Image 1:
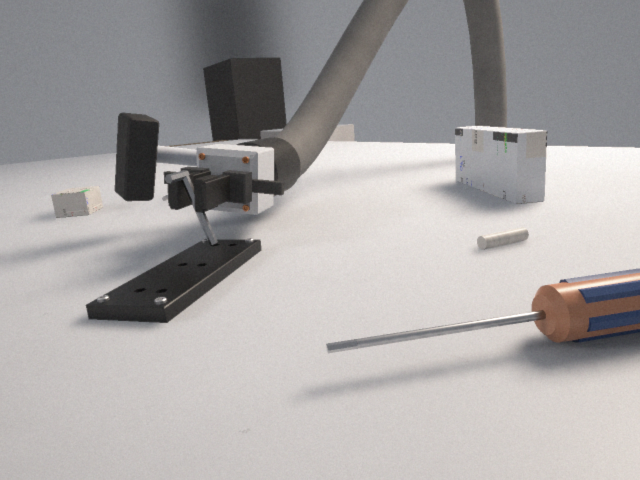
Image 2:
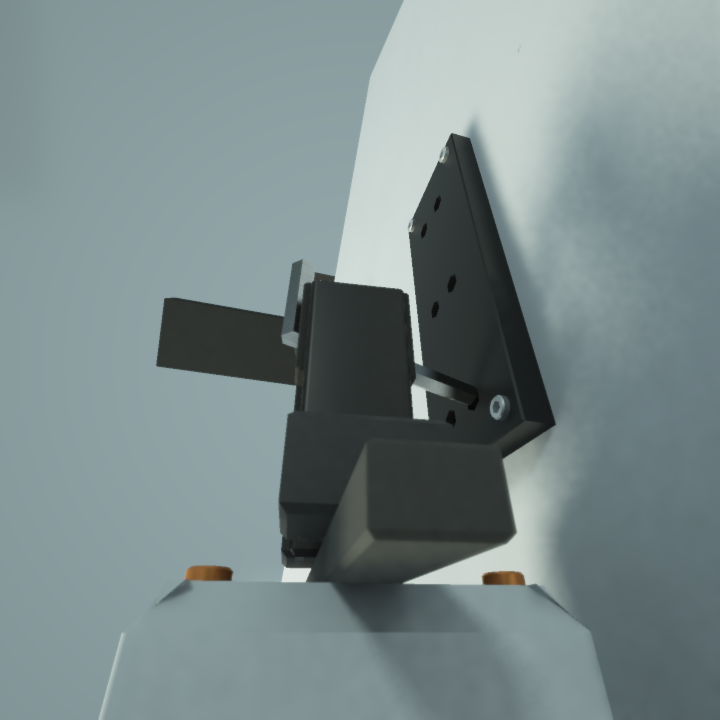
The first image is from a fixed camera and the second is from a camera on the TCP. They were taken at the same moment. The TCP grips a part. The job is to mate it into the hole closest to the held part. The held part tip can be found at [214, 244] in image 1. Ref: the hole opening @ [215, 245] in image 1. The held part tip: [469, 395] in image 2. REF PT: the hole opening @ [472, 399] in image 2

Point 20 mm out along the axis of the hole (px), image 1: [211, 214]
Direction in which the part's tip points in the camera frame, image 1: [0.37, 0.91, 0.17]
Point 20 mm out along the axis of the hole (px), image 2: [396, 388]
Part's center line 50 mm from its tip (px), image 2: [284, 324]
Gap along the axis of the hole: 0.8 mm
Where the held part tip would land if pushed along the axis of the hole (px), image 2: [472, 396]
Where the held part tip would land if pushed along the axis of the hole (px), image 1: [214, 245]

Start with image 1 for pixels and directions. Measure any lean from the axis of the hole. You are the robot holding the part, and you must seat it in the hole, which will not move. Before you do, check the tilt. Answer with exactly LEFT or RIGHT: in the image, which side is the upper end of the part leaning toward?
LEFT

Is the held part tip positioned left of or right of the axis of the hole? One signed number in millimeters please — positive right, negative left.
-0.6

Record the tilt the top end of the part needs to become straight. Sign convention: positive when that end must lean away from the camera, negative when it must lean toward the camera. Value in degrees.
-9°

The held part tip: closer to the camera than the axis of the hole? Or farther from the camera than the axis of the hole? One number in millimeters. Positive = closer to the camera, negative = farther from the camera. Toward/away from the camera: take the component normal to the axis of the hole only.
0.5

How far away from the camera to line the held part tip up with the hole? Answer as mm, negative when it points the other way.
0.5
